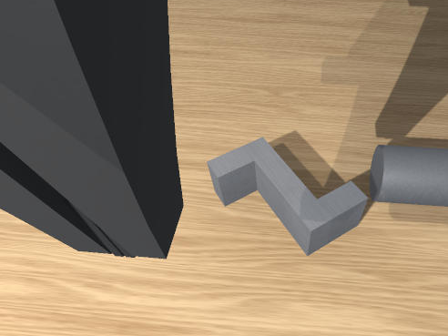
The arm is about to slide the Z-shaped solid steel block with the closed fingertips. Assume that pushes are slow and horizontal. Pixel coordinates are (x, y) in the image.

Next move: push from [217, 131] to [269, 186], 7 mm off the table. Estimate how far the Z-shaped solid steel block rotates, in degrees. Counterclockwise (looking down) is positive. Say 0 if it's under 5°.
0
